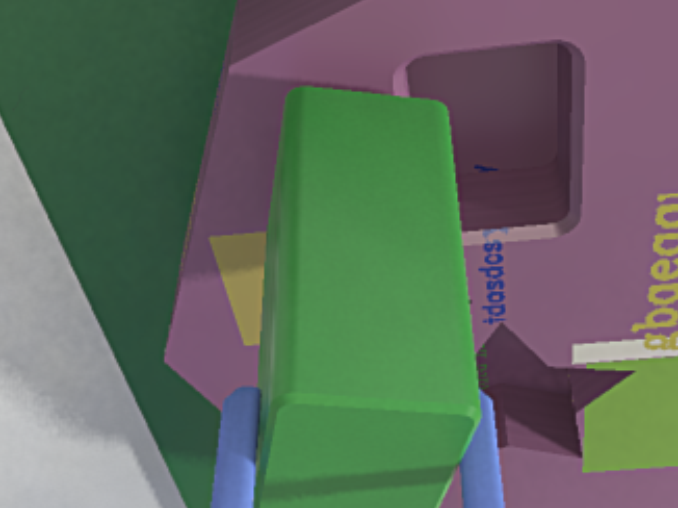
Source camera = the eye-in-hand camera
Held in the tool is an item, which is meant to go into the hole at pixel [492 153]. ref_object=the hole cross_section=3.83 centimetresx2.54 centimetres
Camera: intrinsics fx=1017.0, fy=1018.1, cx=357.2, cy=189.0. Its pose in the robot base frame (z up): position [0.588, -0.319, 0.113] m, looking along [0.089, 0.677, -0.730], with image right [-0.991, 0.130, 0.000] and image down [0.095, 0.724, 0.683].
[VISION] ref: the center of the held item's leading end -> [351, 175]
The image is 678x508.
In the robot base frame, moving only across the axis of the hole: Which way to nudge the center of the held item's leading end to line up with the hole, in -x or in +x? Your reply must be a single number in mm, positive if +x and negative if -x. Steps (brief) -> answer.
Move right ≈ 22.8 mm, along [-1.00, 0.04, 0.00]
Move away from the camera ≈ -0.1 mm, along [0.04, 1.00, 0.00]
x: 22.8 × -1.0 + -0.1 × 0.04 = -22.8 mm
=> -22.8
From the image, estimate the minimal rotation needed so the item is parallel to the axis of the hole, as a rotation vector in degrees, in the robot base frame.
[4, 0, 0]
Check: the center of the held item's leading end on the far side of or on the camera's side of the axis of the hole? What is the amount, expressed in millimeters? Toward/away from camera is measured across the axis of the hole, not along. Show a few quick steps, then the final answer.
Leading end at [351, 175], hole at [492, 153]
Gap along the axis ≈ 2.9 mm
Pushed straight in, it lands at [351, 163]
Its miss has a component of 0.6 px away from the camera
Scale that way ≈ 4.65 px/mm
Offset = 0.6 / 4.65 = 0.1 mm
=> far side, 0.1 mm
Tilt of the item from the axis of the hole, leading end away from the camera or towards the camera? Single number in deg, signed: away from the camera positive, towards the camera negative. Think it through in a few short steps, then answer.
Leading end at [351, 175]
50 mm back along its center line: [355, 462]
If it were straight, that would be at [349, 447]
The difference has a component of 16.4 px away from the camera
At about 4.46 px/mm, that's 16.4 / 4.46 = 3.7 mm
Its back end leans asin(3.7 / 50) = 4° that way, so its leading end points towards the camera
=> -4
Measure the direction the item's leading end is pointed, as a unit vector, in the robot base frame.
[0.01, -0.07, -1.00]
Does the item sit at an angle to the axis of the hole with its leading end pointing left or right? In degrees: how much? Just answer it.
0°
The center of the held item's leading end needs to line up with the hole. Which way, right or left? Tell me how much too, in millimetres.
right, 22.8 mm
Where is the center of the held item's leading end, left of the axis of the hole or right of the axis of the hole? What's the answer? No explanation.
left
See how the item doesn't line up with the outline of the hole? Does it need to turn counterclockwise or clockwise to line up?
counterclockwise
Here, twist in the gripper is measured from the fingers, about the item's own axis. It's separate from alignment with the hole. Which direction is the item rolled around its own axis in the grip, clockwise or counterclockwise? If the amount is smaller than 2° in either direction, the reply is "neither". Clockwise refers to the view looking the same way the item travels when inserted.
clockwise
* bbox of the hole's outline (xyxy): [401, 46, 574, 242]
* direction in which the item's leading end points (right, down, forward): [-0.02, -0.73, 0.68]
